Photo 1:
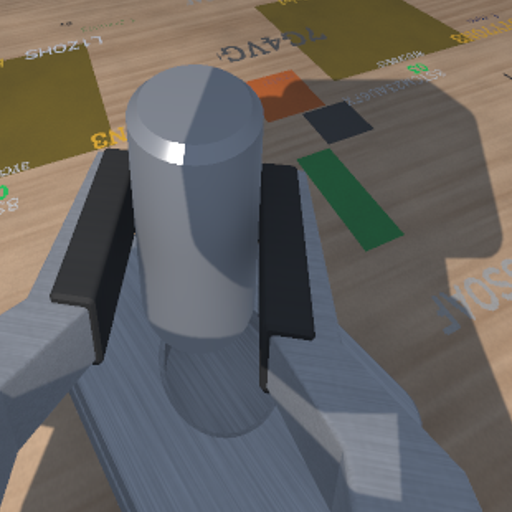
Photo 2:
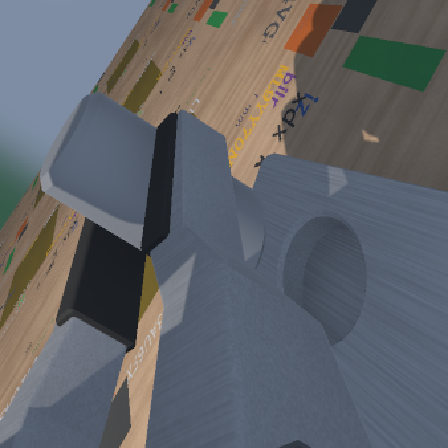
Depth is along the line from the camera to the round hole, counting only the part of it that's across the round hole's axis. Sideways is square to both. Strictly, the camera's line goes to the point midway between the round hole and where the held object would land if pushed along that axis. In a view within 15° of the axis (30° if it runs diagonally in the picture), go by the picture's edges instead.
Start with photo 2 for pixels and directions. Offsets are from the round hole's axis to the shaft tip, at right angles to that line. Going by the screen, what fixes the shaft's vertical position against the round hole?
Bring it higher

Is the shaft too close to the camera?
No.
